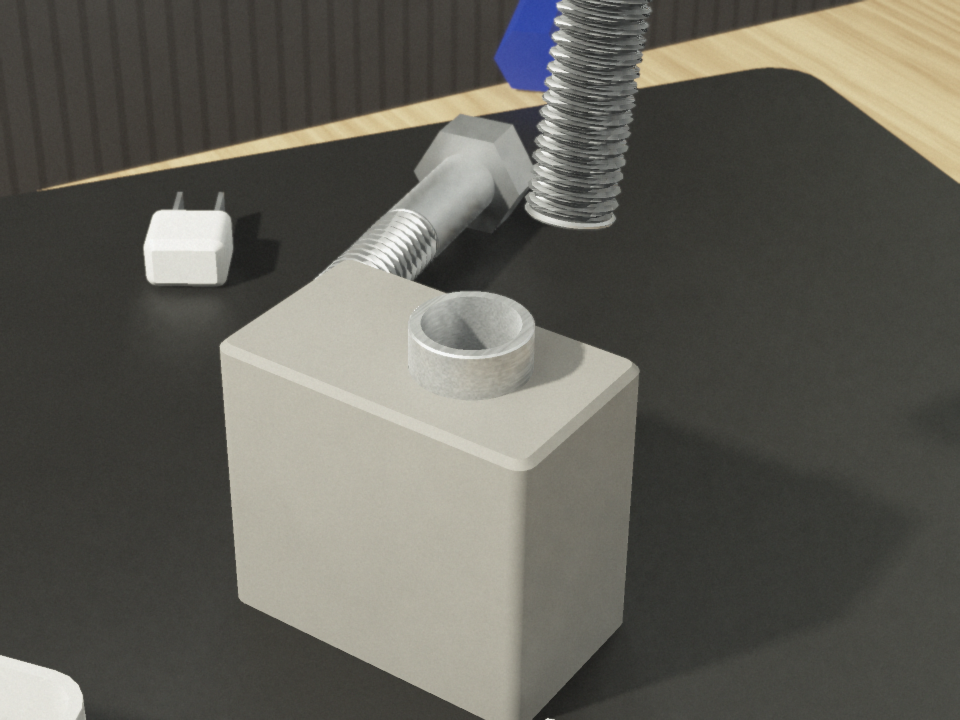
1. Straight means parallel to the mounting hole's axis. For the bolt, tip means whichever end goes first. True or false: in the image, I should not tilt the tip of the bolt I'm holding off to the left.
True
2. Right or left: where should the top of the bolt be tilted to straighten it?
left
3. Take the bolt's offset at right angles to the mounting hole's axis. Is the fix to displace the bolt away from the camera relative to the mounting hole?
No
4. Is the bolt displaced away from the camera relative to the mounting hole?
Yes
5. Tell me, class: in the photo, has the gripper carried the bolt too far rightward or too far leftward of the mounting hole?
It has carried it too far rightward.
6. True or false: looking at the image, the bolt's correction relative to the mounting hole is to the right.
False
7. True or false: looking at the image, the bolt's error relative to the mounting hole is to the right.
True
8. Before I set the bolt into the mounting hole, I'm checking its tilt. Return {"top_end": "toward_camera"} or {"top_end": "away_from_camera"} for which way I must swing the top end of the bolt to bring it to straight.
{"top_end": "toward_camera"}
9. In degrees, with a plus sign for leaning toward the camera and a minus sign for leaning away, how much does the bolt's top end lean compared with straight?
-11°
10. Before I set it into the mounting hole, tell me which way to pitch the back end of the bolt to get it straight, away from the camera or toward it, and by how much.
Toward the camera by 11°
